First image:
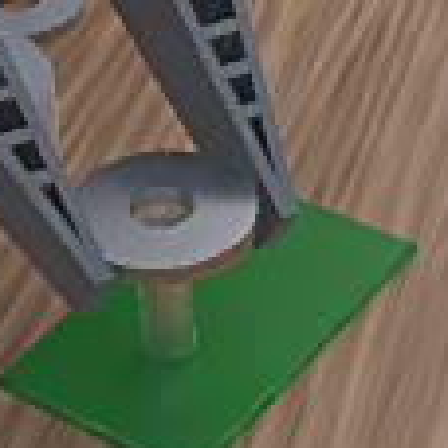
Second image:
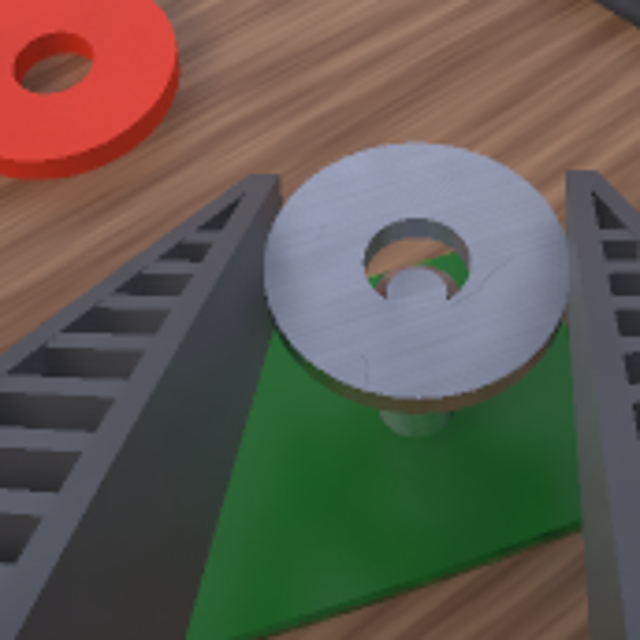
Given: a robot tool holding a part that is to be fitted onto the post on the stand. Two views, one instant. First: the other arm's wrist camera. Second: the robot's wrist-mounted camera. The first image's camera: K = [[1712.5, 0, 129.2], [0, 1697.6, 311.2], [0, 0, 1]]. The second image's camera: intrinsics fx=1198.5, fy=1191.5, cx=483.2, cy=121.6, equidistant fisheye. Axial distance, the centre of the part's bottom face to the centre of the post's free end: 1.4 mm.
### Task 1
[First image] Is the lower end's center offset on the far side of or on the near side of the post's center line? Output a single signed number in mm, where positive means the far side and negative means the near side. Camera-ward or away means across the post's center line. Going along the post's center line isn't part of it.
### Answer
-1

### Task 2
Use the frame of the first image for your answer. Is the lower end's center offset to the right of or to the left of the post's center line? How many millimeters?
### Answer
0 mm
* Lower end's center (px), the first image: (162, 224)
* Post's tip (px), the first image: (160, 228)
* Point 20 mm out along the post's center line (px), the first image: (154, 140)
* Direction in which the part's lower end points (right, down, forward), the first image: [0.07, 0.75, 0.66]
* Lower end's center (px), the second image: (417, 280)
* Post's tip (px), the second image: (417, 292)
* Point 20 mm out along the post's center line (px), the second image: (417, 189)
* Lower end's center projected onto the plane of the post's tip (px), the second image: (417, 287)
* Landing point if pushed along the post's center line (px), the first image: (163, 230)

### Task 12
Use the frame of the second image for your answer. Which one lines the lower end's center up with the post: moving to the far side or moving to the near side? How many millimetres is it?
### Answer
1 mm to the near side

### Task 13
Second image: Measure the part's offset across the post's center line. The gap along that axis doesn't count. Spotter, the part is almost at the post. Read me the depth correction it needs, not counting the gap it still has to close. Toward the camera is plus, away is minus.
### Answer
+1 mm
